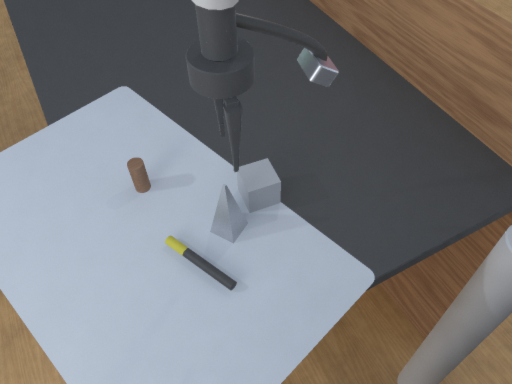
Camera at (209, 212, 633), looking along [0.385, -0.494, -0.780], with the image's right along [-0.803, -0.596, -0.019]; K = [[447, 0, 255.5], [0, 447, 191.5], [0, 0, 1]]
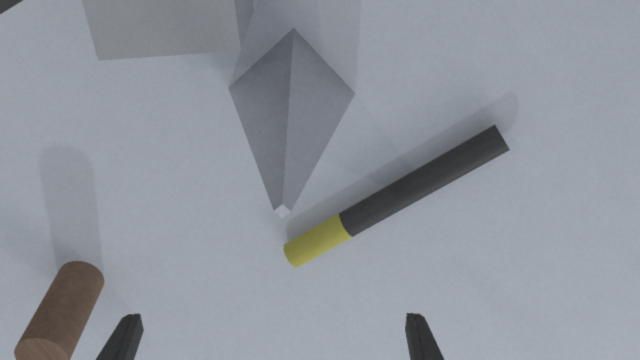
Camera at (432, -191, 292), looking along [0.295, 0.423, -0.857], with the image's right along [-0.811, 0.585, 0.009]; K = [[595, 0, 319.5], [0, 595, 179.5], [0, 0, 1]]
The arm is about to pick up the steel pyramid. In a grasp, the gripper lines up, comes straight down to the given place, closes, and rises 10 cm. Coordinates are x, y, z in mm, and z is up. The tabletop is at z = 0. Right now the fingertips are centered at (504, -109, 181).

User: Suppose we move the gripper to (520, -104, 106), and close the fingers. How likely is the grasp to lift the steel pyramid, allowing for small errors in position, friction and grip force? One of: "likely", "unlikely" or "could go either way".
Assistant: could go either way

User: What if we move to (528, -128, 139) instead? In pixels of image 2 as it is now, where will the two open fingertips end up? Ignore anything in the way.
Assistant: (75, 222) and (289, 222)

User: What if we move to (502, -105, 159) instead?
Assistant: (176, 270) and (409, 269)

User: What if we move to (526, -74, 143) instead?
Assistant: (196, 331) and (390, 330)

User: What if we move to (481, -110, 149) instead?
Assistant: (224, 205) and (456, 205)
